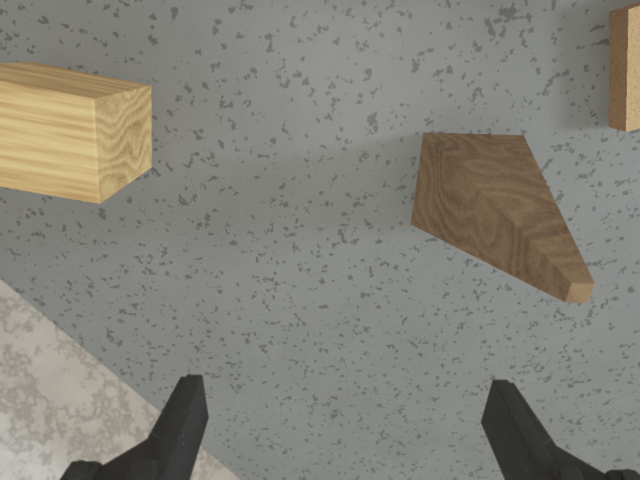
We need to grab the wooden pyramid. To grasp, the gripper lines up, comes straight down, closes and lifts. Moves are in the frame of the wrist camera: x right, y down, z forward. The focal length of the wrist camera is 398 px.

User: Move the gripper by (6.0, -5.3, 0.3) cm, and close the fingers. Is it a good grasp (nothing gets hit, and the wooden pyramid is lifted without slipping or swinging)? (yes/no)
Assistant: yes
